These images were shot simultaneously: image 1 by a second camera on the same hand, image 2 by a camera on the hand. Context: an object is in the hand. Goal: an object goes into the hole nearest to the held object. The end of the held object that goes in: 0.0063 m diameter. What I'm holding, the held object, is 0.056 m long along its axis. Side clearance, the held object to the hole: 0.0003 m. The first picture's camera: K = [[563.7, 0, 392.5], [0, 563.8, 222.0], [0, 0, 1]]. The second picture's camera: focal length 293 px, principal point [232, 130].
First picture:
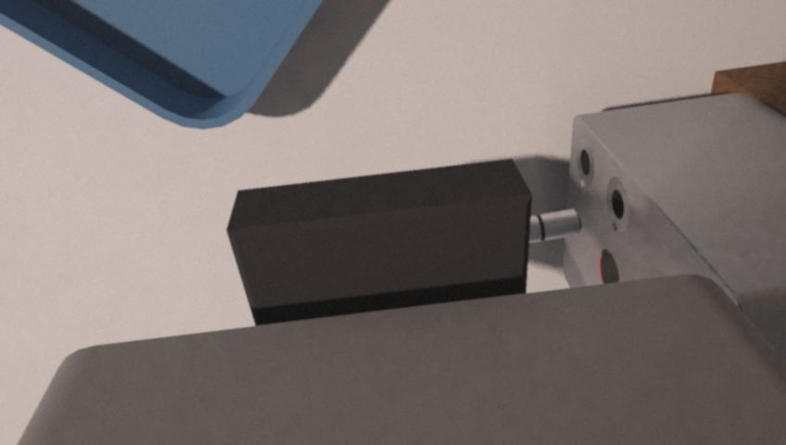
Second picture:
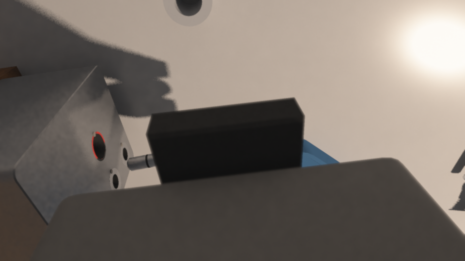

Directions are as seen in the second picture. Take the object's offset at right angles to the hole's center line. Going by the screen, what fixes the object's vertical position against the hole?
Bring it lower
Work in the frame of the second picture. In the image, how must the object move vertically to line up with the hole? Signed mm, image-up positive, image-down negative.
-7 mm
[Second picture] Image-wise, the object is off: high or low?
High
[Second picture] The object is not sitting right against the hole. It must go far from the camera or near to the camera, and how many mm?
Far from the camera, by 1 mm.
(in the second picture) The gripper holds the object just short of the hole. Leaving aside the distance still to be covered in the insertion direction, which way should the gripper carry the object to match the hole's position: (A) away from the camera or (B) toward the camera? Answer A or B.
A
